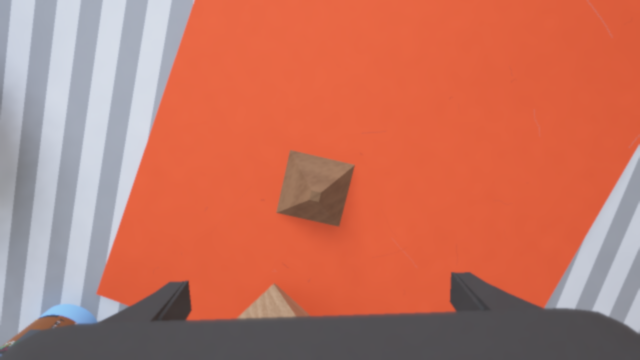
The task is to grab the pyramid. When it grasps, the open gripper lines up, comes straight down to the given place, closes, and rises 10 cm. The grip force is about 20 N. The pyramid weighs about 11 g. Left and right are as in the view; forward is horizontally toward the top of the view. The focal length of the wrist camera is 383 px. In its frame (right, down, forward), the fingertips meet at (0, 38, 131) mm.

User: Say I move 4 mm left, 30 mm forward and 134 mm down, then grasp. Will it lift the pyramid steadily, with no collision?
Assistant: No.

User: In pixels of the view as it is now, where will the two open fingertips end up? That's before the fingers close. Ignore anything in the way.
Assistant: (244, 155) and (377, 151)

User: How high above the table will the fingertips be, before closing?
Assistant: 11 mm

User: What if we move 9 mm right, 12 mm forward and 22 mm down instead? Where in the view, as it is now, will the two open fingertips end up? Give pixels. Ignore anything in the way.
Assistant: (229, 239) and (455, 232)

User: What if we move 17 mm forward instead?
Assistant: (187, 249) and (453, 240)

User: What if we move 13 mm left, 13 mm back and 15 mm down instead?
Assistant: (171, 306) and (401, 299)

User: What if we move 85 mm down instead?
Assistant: (238, 220) and (397, 215)
